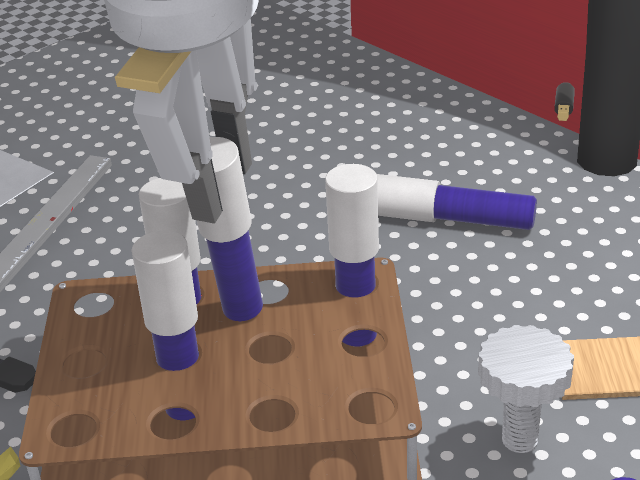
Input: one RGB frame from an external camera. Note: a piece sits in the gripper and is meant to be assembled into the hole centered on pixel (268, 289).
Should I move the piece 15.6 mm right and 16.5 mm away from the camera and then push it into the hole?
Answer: Not yet. Swing the piece's upper end 4 degrees right and 7 degrees away from the camera, pivoting on its leading end. Then make that move, and slide it straight in.
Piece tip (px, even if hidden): x=243, y=308
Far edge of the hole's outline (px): x=266, y=277
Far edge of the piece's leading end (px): x=241, y=296
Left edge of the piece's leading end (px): x=226, y=311
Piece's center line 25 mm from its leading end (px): x=236, y=278
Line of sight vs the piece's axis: 44 degrees
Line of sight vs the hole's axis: 52 degrees
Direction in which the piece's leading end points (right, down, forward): [0.10, 0.72, 0.69]
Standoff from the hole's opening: 1.5 mm
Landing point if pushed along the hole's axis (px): x=243, y=310
